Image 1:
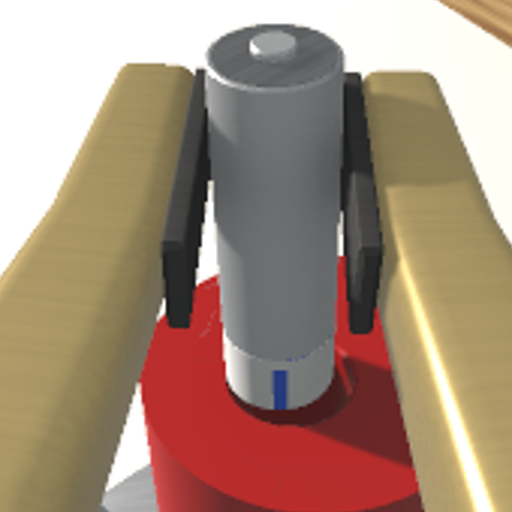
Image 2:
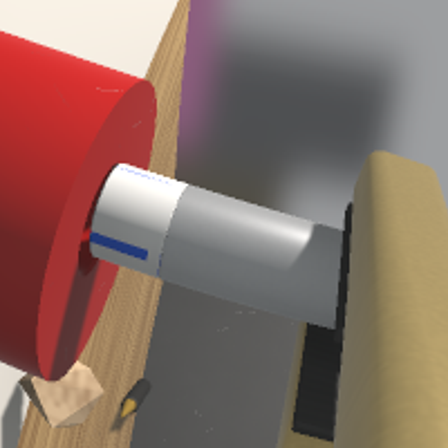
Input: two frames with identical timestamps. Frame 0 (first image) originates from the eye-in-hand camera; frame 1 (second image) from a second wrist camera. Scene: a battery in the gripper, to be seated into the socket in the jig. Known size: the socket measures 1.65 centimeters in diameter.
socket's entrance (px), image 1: (291, 377)
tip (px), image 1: (279, 370)
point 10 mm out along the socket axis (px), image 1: (294, 328)
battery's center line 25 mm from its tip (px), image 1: (277, 237)
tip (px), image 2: (106, 209)
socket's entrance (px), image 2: (101, 220)
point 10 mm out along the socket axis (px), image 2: (164, 242)
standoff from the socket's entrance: 0 mm
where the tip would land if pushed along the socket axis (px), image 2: (104, 208)
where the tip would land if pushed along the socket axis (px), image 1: (279, 372)
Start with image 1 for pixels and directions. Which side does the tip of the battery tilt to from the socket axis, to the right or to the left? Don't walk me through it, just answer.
right
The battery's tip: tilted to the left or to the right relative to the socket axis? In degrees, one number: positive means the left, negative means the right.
-1.7
